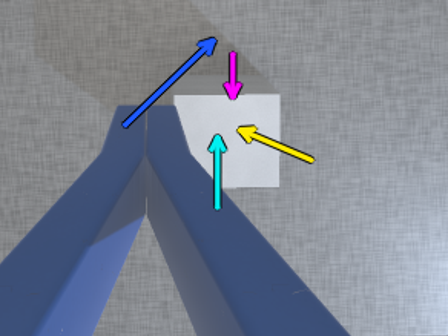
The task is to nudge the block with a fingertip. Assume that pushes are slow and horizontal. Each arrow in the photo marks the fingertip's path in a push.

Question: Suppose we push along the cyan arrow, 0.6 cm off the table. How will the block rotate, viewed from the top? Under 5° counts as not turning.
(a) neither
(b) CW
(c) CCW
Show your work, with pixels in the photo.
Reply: The push goes from [217, 207] to [217, 137].
In the photo, it goes mostly up.
The center of mass is at [221, 127]. Projected to the push's height, it's at [218, 119].
The push's line passes through the center of mass.
Pushing up, through the center of mass, slides it with almost no turn.
Answer: a
